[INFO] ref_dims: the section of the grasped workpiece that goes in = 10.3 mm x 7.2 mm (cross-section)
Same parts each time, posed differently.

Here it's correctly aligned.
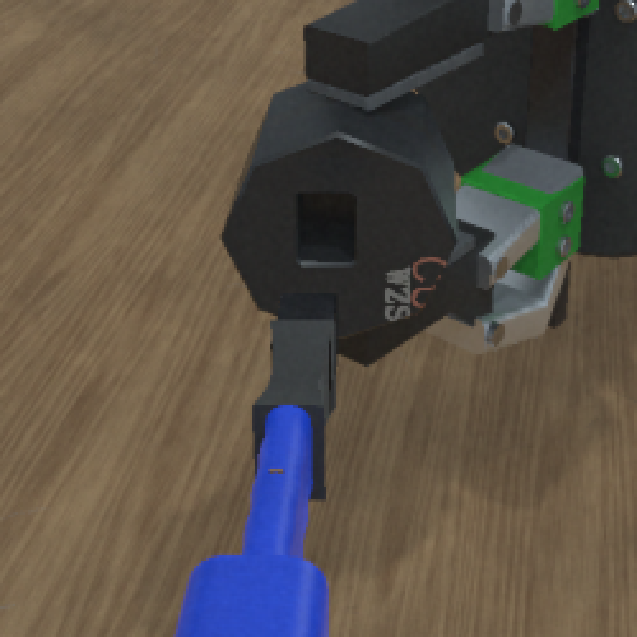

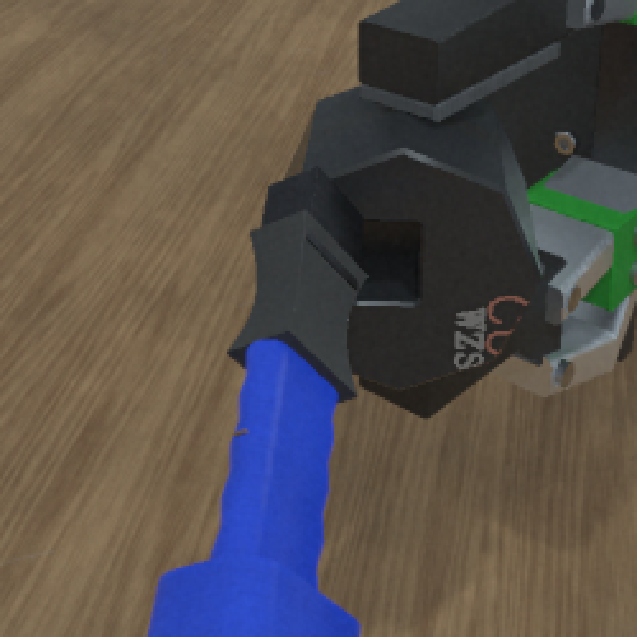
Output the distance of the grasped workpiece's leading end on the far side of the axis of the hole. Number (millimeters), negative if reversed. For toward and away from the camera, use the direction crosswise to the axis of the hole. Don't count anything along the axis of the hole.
-10
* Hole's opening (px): [386, 263]
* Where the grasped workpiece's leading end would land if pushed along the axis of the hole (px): [319, 186]
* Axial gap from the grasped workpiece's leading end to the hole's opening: 3 mm

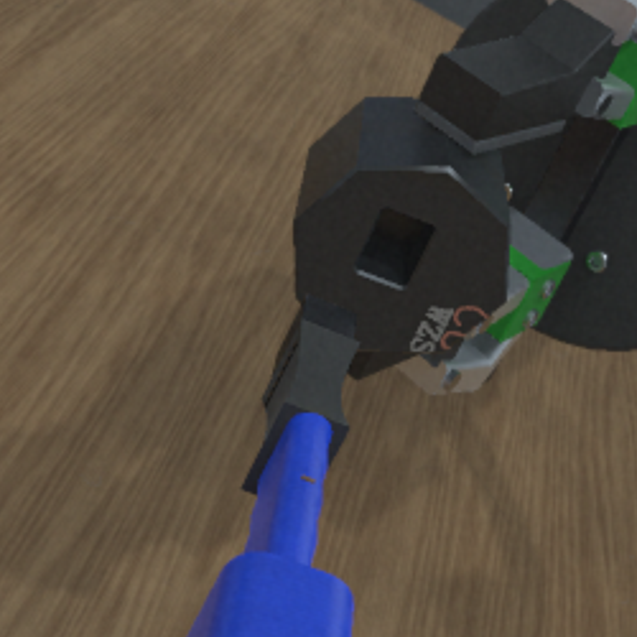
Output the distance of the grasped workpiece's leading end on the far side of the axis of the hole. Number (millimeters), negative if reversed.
-2
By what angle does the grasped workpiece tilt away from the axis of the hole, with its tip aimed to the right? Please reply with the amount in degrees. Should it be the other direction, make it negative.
0.8
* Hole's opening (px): [395, 249]
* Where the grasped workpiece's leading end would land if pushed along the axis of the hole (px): [332, 230]
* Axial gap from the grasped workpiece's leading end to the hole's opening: 27 mm

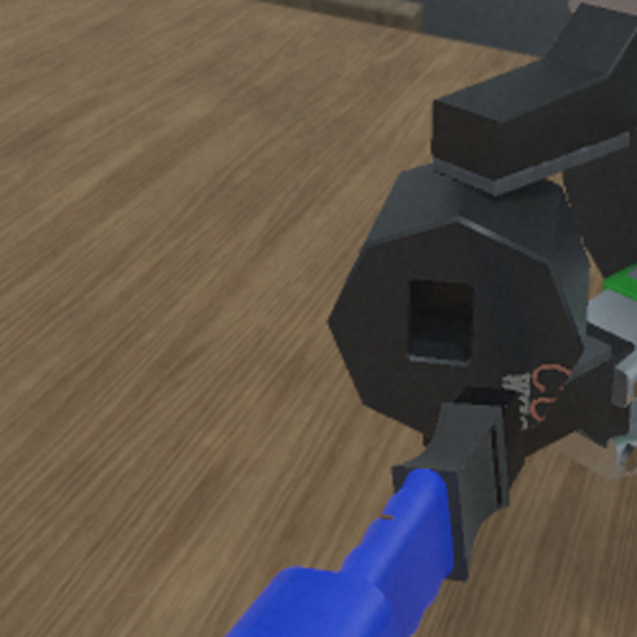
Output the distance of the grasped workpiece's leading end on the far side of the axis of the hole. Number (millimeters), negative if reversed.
7
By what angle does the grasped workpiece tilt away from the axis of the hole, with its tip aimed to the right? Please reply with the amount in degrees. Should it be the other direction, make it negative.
12.3
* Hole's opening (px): [439, 323]
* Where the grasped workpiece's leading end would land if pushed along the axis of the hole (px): [503, 383]
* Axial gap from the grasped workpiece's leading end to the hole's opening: 10 mm
